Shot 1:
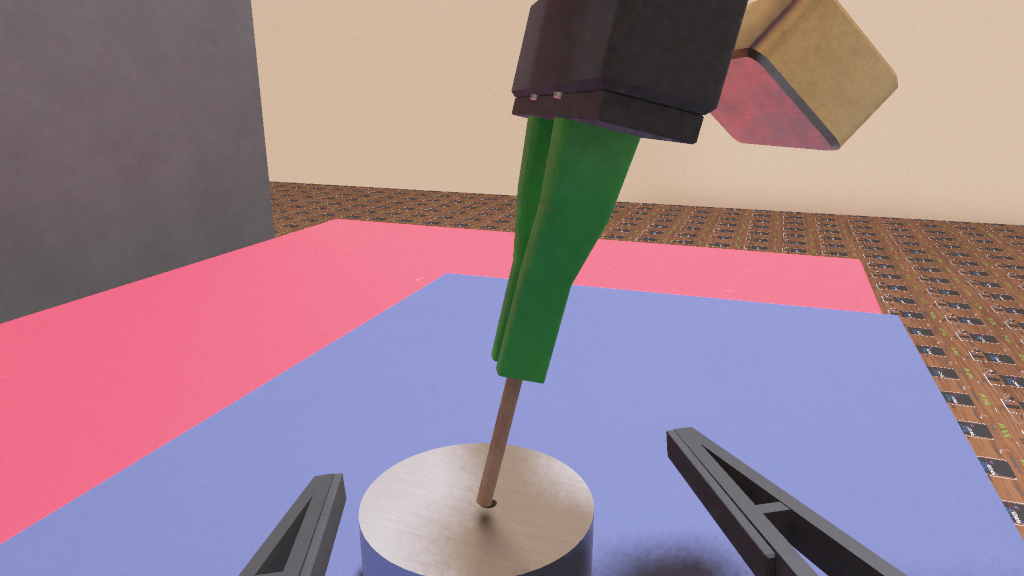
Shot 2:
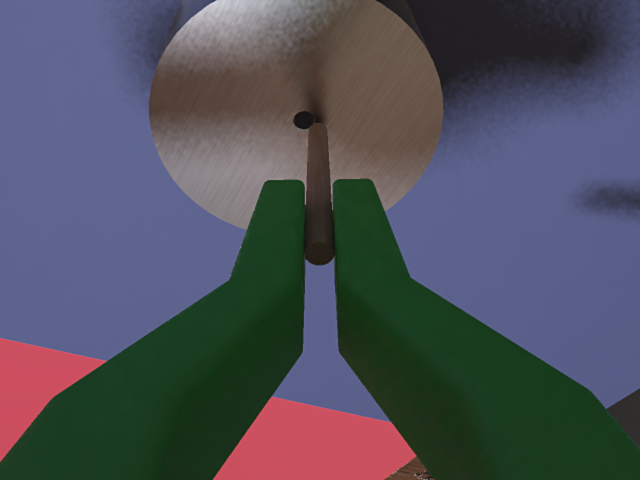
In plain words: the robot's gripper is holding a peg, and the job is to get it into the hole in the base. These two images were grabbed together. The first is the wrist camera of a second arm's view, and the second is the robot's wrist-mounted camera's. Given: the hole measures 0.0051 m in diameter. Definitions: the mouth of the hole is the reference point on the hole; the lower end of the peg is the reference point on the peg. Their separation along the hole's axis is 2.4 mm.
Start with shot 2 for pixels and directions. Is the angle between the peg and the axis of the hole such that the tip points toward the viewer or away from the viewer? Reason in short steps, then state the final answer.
If it were straight, the peg would be seen about 32° from end-on
It's seen about 18° from end-on
Its rear end leans 32 - 18 = 14° toward the viewer, so its tip points away from the viewer
So: Away

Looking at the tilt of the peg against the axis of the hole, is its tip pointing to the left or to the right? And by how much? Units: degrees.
2° right

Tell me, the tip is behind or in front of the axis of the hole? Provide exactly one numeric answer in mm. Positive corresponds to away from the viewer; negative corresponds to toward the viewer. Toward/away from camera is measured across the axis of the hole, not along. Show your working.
Shot 2: tip at (317, 131), hole at (304, 120)
Shot 1: tip at (483, 503), hole at (488, 503)
Let g be the gap along the axis, d the offset away from shot 2's camera, and s the offset to the right in shot 2
s ≈ 3.2 mm
In shot 2 it looks 2.8 mm out along the axis: 0.52 g + 0.85 d - 0.02 s = 2.8
In shot 1 it looks 0.1 mm out along the axis: 0.83 g - 0.08 d - 0.55 s = 0.1
Solving: g = 2.4 mm, d = 1.9 mm
So: 1.9

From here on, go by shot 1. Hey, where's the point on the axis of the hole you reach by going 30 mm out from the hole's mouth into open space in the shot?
(486, 416)

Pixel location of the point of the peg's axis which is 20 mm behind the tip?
(498, 444)

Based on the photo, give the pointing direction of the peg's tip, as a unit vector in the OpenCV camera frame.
[-0.23, 0.95, 0.21]

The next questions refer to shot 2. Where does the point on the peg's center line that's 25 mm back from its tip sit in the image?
(318, 170)

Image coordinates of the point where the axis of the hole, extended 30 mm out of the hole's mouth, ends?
(307, 196)

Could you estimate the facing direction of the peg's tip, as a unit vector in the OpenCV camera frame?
[-0.01, -0.50, 0.87]

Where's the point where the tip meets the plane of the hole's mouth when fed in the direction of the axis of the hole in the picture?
(317, 126)

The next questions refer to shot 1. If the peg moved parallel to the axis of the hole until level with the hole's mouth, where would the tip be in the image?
(483, 509)
